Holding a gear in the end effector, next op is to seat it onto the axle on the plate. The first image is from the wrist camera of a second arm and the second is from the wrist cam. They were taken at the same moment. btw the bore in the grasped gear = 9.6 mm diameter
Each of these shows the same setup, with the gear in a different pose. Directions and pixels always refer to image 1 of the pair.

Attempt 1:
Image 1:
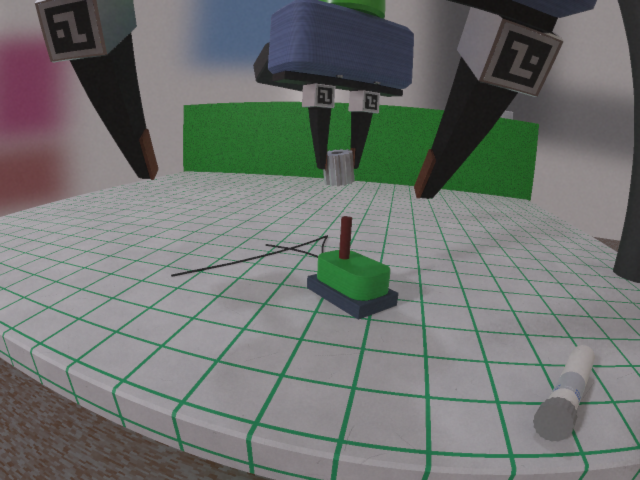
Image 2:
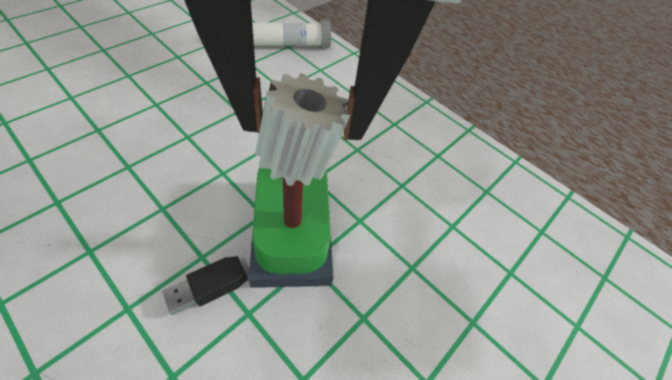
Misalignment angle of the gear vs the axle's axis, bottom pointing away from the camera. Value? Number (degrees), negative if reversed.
9
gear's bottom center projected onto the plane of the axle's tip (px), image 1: (337, 214)

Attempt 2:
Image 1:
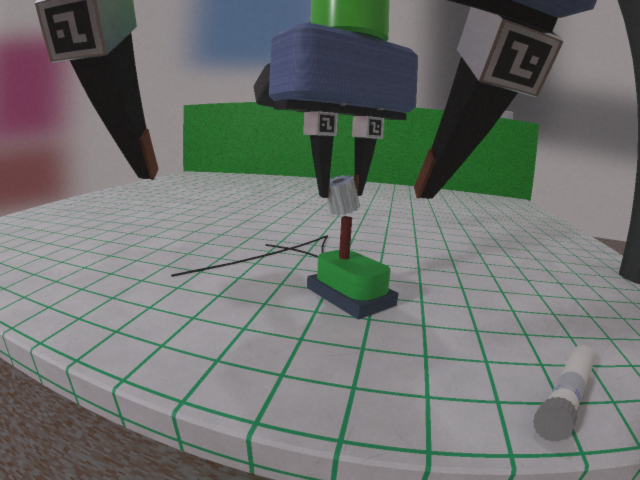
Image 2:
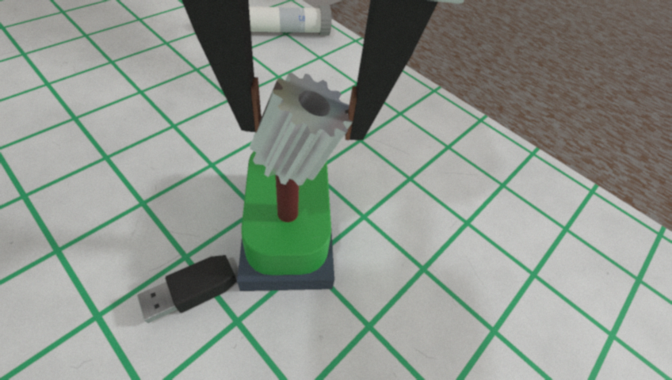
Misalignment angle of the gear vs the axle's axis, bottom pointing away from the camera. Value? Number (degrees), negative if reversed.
12
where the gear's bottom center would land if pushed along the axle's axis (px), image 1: (344, 216)
